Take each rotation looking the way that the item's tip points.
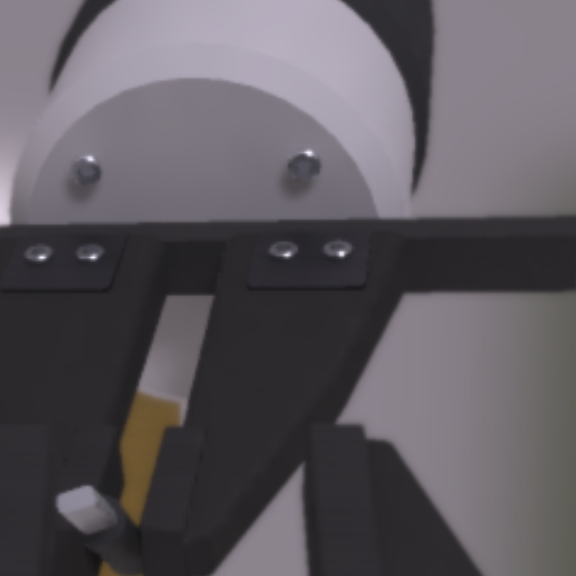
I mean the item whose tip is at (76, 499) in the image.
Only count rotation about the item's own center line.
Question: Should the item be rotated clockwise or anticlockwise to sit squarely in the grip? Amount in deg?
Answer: Anticlockwise, 20 deg
